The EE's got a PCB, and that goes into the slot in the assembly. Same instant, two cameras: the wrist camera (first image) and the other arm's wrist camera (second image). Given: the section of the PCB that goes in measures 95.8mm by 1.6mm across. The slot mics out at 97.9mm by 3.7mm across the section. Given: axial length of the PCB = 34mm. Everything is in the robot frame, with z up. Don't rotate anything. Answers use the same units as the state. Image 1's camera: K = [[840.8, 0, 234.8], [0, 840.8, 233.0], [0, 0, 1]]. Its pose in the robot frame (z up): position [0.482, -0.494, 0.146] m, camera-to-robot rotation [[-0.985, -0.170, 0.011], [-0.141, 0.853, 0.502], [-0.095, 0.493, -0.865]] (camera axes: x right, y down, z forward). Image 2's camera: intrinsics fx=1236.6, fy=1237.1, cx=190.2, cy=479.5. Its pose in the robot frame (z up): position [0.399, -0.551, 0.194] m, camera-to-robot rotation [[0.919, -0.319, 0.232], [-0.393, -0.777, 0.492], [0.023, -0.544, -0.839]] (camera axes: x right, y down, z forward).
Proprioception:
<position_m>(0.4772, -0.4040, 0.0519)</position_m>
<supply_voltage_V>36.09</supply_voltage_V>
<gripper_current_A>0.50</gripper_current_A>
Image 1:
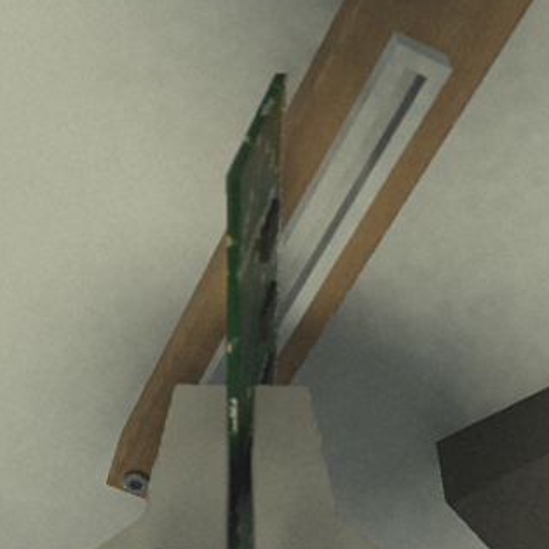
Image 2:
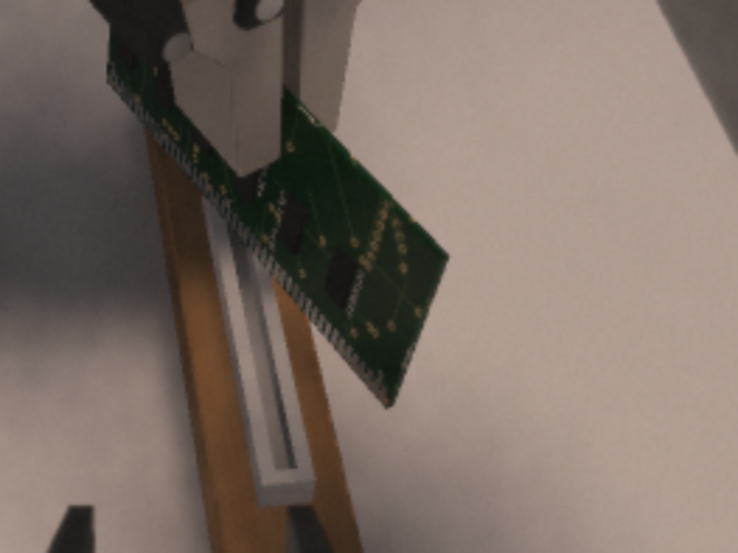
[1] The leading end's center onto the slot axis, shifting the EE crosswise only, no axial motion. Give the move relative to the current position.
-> (0.0003, -0.0023, 0.0000)

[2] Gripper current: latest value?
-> 0.50 A
